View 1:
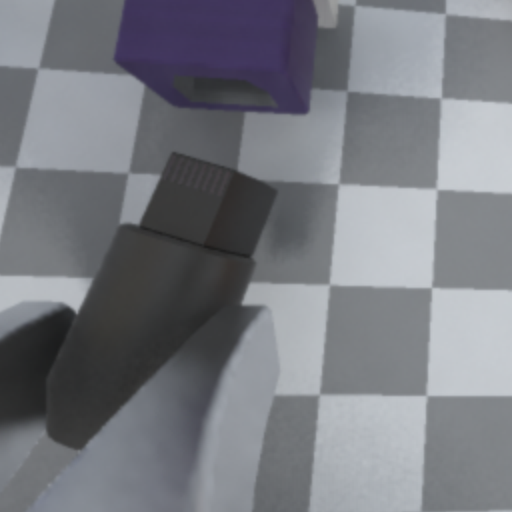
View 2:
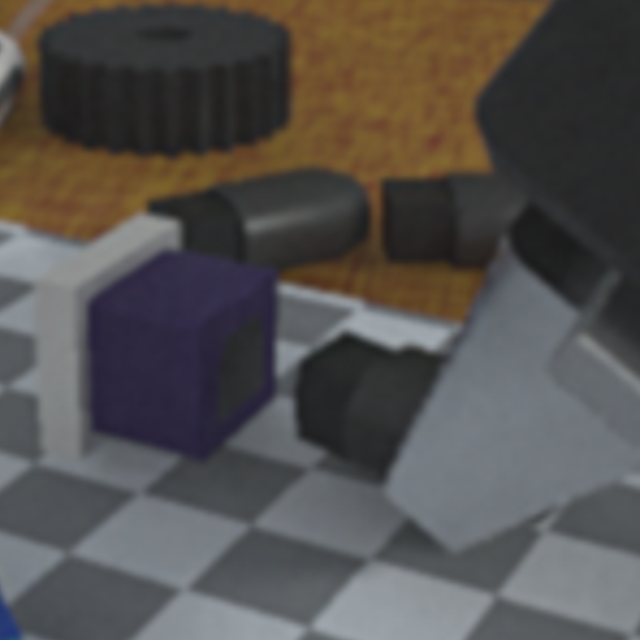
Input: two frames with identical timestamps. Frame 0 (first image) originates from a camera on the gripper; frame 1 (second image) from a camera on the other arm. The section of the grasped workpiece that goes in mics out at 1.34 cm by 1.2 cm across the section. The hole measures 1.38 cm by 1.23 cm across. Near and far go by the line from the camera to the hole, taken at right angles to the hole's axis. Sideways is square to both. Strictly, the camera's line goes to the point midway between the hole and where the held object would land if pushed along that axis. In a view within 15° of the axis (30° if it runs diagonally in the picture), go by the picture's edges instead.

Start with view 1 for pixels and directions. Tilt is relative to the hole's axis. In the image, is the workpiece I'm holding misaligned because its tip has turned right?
Yes
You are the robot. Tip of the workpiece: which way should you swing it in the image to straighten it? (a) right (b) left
b
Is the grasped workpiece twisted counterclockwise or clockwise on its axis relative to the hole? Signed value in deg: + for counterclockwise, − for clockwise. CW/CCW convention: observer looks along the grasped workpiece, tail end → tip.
7.6
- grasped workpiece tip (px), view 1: [222, 170]
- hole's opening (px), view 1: [223, 91]
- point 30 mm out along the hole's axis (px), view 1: [196, 292]
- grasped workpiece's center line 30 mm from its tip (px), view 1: [134, 376]
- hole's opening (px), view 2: [241, 364]
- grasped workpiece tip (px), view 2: [324, 379]
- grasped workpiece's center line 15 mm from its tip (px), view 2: [409, 415]
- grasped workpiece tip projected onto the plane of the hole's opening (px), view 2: [246, 361]
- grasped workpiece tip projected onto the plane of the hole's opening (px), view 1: [232, 92]
